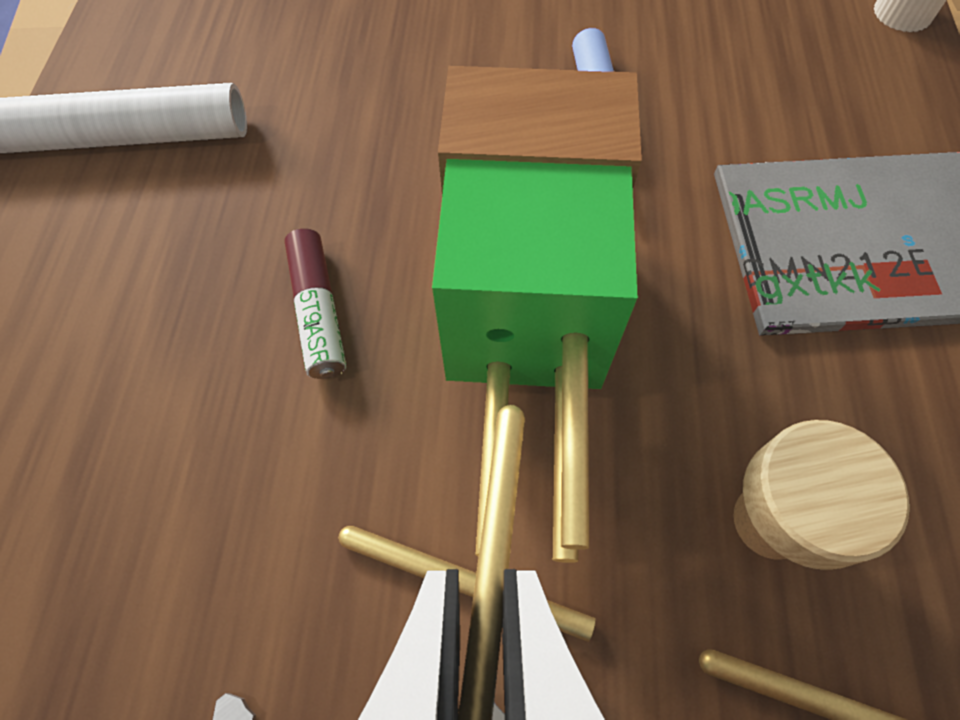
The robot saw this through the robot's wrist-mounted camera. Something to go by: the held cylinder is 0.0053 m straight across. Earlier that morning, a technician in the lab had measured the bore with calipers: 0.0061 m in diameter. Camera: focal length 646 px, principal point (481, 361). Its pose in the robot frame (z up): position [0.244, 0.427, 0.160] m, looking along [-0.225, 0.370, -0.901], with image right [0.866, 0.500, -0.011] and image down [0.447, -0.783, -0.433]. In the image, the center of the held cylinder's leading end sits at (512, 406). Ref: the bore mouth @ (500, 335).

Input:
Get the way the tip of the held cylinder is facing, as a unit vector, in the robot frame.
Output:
[-0.38, 0.92, -0.07]
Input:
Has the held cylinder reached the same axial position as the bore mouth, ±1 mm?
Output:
no
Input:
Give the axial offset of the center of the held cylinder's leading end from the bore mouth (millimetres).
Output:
19.2 mm
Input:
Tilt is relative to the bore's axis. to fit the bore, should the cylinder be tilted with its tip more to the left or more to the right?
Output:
left
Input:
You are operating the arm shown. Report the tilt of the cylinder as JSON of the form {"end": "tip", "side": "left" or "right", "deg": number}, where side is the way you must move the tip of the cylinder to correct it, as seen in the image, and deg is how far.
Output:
{"end": "tip", "side": "left", "deg": 4}
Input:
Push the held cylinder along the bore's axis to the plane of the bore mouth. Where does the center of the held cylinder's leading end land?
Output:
(516, 319)
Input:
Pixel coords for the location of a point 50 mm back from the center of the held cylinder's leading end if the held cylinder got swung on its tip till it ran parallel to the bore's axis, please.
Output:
(498, 701)
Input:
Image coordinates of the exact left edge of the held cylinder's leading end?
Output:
(505, 406)
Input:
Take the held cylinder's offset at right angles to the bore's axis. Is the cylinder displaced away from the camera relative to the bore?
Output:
No
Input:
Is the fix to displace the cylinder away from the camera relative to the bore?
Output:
Yes
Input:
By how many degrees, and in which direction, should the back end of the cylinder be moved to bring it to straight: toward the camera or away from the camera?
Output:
4°, away from the camera
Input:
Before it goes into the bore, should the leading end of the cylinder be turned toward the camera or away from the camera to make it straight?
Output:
toward
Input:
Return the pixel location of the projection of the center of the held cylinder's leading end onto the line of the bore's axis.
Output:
(495, 419)
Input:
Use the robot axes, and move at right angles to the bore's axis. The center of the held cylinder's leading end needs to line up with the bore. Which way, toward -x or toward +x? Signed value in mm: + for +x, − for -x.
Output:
-2.8
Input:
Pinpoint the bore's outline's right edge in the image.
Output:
(514, 336)
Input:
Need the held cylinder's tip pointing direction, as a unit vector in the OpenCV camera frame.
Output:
[0.13, -0.86, 0.49]
